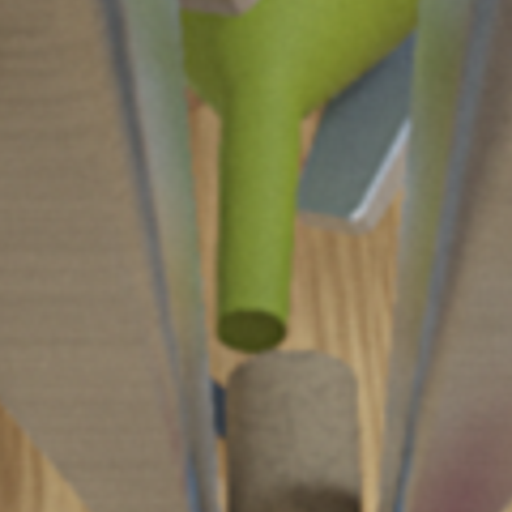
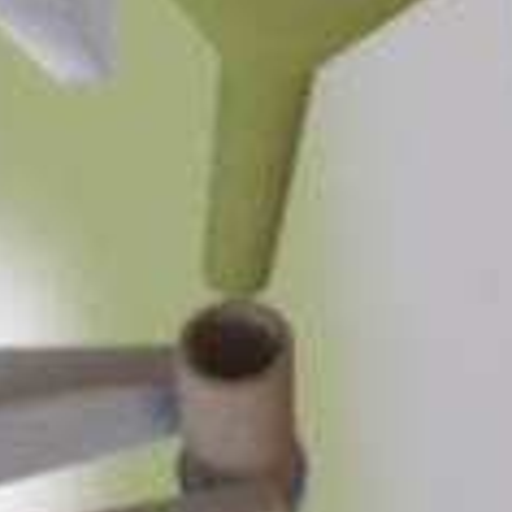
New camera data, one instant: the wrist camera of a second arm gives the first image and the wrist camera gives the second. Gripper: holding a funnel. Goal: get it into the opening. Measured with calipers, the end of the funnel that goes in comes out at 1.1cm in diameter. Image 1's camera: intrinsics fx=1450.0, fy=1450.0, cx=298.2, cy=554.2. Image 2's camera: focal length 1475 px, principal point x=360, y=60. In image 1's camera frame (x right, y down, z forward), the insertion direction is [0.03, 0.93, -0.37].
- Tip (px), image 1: x=251, y=331
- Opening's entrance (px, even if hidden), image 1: x=291, y=380
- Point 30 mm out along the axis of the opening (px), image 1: x=285, y=166
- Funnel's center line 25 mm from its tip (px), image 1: x=258, y=175
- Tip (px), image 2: x=236, y=272
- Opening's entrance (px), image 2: x=234, y=342
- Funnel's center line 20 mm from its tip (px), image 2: x=253, y=159
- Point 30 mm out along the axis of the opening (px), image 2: x=225, y=174
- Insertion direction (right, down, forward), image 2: [-0.02, 0.76, 0.65]
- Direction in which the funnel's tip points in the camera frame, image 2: [-0.15, 0.75, 0.64]
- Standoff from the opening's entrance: 8 mm
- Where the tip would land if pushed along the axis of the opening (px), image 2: x=238, y=312
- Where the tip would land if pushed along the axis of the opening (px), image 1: x=252, y=388
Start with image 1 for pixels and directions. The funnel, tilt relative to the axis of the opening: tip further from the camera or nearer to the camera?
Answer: Nearer
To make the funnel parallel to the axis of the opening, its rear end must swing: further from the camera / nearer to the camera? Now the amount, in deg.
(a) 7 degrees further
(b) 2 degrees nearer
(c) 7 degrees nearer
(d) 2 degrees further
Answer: c
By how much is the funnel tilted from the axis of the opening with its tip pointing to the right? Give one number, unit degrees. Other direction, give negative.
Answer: -3
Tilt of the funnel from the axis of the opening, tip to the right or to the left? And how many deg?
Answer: 3 degrees left
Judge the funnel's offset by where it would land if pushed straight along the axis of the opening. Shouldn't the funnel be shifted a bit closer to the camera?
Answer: Yes
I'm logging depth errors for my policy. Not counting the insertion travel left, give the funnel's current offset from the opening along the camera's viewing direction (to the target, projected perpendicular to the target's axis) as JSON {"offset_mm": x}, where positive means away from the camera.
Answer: {"offset_mm": 2}
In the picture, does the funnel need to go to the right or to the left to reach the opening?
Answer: It needs to go to the right.
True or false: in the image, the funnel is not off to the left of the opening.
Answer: False
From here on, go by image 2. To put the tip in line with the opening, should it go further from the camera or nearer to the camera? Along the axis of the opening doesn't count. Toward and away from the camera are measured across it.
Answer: Nearer
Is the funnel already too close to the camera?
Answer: No
